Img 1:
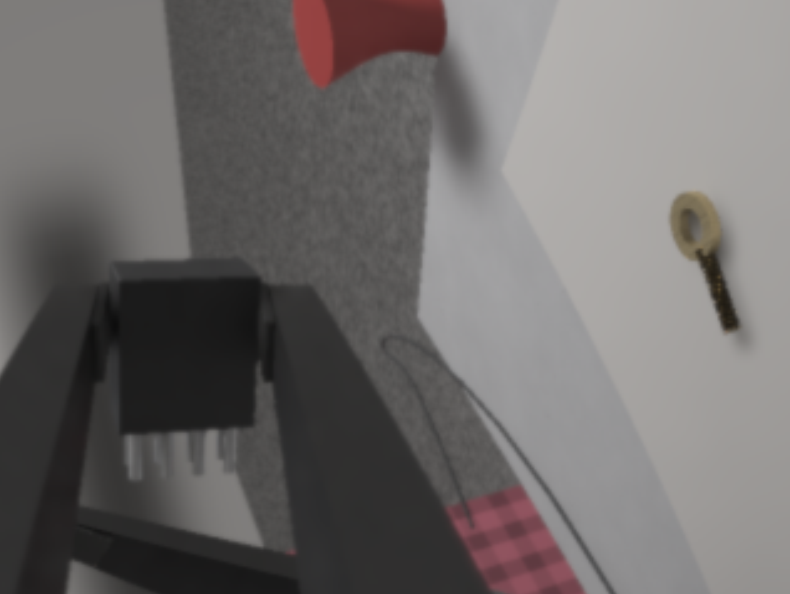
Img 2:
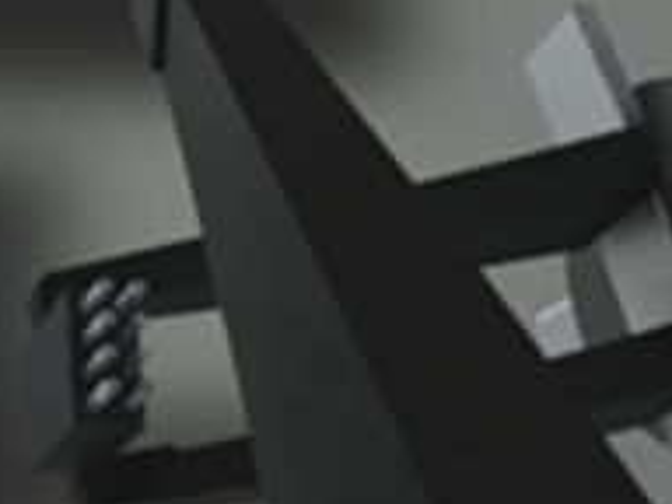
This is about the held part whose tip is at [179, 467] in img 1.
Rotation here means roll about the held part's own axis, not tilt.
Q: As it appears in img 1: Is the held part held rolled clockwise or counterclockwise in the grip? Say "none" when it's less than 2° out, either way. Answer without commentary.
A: Counterclockwise

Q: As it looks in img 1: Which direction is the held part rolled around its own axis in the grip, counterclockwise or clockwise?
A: Counterclockwise
